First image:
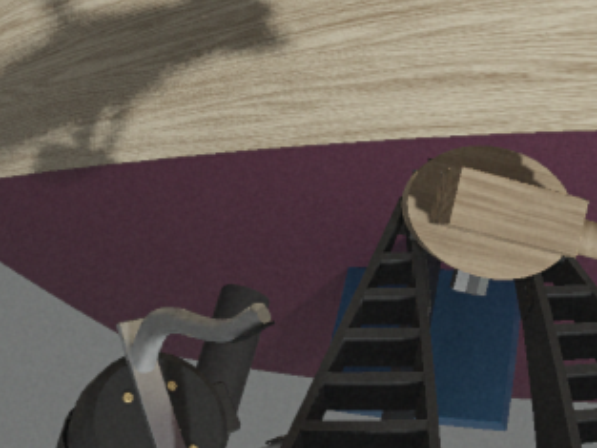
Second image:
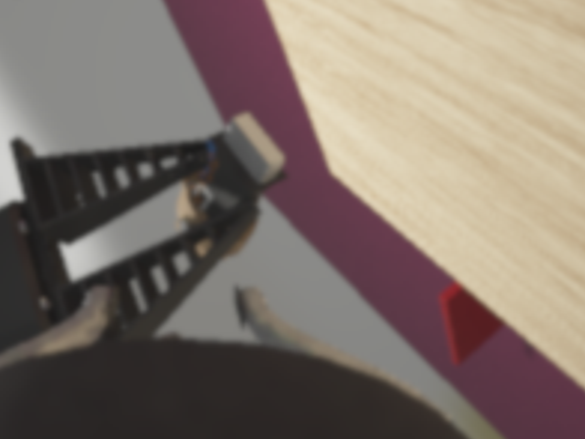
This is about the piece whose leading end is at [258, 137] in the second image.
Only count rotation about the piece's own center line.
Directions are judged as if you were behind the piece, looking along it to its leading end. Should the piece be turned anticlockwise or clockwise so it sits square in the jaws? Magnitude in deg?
anticlockwise, 13°

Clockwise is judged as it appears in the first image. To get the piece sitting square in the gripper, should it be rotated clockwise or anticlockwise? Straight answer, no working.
anticlockwise

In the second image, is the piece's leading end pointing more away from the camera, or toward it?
toward
